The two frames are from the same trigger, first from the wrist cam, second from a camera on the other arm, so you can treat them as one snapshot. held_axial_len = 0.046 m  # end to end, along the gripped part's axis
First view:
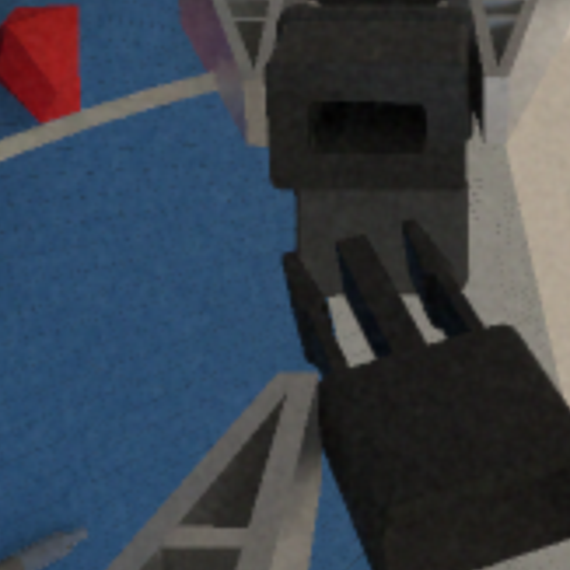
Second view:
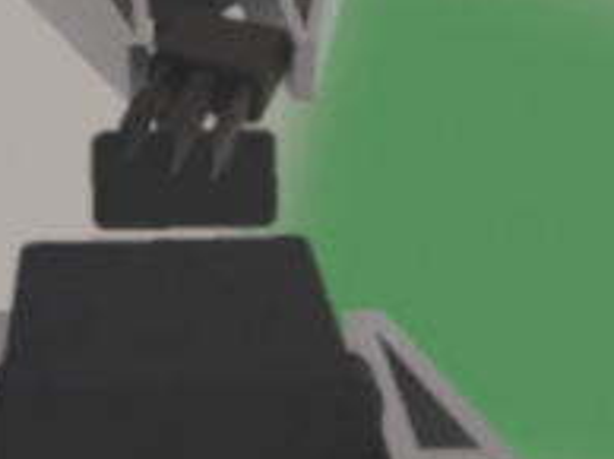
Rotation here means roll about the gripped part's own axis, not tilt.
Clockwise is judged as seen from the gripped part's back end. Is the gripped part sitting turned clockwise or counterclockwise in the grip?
counterclockwise

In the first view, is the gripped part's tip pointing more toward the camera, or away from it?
away
